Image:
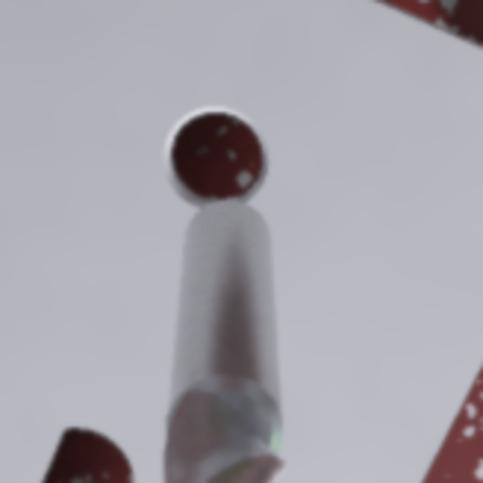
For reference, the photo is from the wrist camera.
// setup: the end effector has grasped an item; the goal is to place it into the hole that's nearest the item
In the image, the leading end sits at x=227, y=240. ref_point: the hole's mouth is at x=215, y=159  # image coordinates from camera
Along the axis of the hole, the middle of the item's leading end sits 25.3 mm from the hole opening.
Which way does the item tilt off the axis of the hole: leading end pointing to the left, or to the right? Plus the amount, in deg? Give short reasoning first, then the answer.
Leading end at x=227, y=240
30 mm back along its center line: x=224, y=423
If it were straight, that would be at x=177, y=424
The difference has a component of 46.9 px to the right
At about 21.84 px/mm, that's 46.9 / 21.84 = 2.1 mm
Its rear end leans asin(2.1 / 30) = 4° that way, so its leading end points to the left
=> Left, 4°
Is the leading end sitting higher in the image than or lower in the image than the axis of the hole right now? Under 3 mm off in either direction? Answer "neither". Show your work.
Leading end at x=227, y=240, hole at x=215, y=159
Gap along the axis ≈ 25.3 mm
Pushed straight in, it lands at x=254, y=143
Its miss has a component of 17.0 px toward the top of the picture
Scale that way ≈ 13.5 px/mm
Offset = 17.0 / 13.5 = 1.3 mm
=> neither
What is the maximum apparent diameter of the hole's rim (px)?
95 px
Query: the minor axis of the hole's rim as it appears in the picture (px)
92 px
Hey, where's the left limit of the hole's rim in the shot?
x=168, y=158
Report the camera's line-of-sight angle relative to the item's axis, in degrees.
16°
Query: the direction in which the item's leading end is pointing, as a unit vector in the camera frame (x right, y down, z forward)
[0.01, -0.39, 0.92]
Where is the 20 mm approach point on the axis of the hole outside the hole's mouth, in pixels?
x=190, y=235
